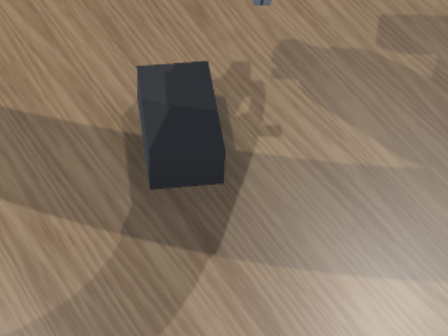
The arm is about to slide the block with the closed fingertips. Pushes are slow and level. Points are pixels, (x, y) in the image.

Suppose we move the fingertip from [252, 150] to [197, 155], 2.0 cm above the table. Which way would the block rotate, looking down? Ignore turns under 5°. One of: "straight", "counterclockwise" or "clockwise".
clockwise

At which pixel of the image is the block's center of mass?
[179, 123]
